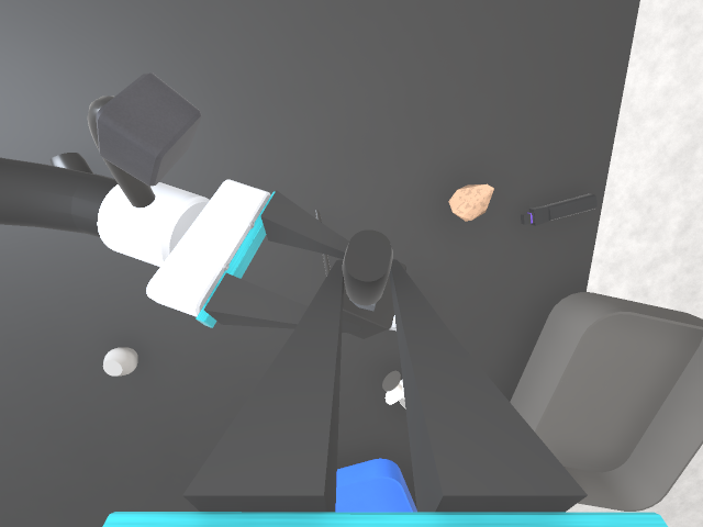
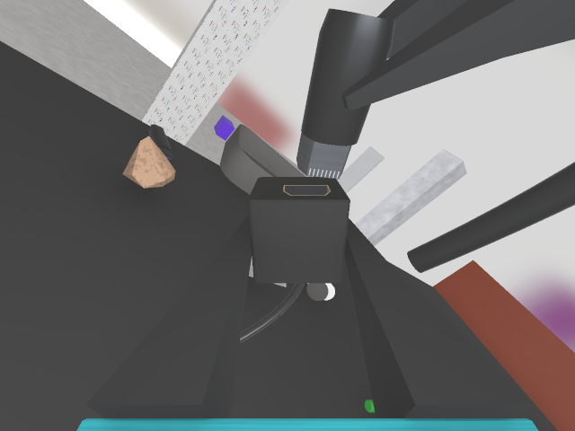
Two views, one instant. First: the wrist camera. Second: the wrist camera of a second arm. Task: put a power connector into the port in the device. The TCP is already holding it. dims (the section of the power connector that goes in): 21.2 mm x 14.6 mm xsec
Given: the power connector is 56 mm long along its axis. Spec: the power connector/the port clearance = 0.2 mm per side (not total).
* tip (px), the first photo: (365, 290)
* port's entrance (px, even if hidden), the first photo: (362, 286)
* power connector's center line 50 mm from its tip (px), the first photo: (367, 259)
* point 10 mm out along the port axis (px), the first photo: (368, 281)
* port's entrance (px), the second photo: (306, 190)
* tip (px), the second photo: (319, 169)
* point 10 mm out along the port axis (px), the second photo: (307, 169)
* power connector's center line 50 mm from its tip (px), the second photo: (355, 37)
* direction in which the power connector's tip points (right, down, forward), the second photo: [-0.15, 0.76, 0.63]
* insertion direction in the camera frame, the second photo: [0.00, 0.92, 0.40]
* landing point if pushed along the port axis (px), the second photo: (318, 190)
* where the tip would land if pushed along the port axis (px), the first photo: (359, 294)

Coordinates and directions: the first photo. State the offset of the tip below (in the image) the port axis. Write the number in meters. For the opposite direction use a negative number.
0.0054

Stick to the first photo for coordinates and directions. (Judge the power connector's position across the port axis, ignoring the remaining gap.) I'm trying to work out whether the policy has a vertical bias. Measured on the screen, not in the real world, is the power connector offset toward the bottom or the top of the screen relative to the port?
Bottom

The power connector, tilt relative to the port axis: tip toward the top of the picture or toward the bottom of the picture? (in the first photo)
up

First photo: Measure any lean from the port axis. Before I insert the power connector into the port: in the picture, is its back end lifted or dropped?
Dropped

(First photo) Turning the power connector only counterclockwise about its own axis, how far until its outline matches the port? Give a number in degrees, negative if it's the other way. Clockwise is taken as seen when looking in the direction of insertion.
-5

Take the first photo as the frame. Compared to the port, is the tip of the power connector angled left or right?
Right.

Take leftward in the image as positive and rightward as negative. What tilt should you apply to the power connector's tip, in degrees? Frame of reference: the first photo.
18°
